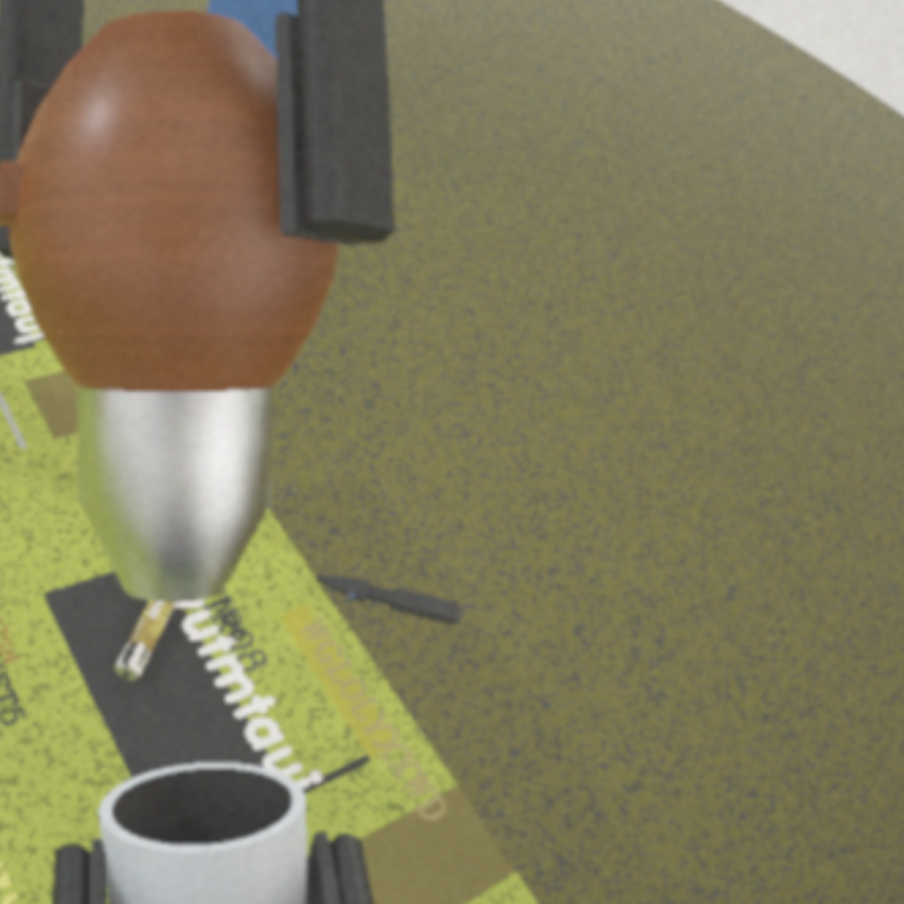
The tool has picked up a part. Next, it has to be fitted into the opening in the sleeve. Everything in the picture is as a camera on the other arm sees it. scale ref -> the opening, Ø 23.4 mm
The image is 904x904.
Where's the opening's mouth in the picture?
(202, 803)
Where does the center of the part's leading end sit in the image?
(174, 588)
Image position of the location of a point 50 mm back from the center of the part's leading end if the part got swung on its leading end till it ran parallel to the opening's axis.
(142, 175)
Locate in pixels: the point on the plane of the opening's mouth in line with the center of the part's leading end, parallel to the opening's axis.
(189, 809)
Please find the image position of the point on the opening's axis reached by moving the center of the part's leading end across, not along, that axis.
(187, 584)
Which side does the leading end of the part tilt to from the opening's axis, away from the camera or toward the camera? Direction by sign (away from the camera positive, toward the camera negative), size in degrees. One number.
3
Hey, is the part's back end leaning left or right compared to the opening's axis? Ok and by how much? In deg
right, 5 deg
